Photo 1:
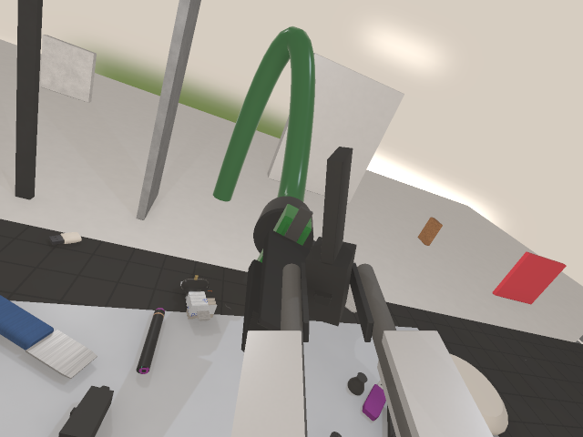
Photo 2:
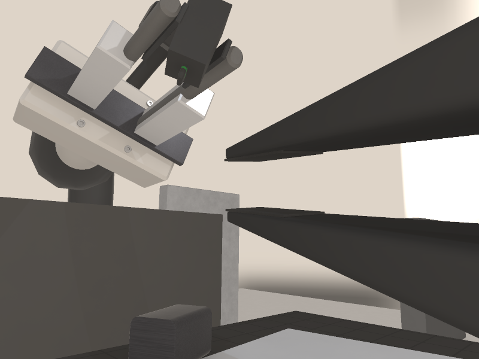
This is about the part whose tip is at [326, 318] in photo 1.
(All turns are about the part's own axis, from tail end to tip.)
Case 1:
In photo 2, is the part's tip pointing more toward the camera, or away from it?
toward

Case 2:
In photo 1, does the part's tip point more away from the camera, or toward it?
away

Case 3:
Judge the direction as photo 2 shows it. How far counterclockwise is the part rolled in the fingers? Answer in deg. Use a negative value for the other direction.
+22

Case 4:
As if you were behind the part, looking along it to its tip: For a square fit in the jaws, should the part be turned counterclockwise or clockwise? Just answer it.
counterclockwise

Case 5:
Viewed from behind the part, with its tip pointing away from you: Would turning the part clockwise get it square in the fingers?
no
